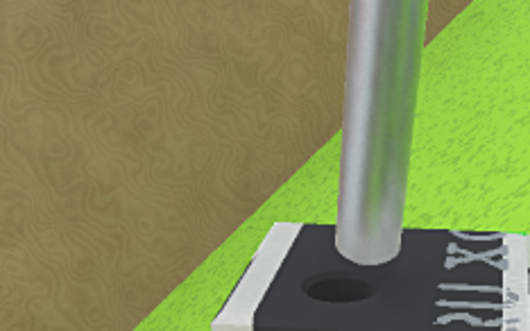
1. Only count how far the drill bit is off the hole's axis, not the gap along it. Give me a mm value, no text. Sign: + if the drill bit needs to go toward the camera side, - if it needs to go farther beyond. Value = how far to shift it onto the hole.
2.2
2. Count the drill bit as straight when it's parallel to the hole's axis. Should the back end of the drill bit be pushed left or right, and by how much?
Left, 4.1°
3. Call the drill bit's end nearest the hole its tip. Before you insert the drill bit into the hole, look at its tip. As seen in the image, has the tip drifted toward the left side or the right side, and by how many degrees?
The left side, 4.1 degrees
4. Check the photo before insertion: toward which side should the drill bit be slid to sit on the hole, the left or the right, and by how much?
The left, 2.9 mm
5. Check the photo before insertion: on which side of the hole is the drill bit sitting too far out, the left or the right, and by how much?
The right, 2.9 mm
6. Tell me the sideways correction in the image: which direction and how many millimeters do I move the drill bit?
Left, 2.9 mm
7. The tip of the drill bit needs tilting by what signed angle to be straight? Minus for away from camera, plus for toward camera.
+15.2°
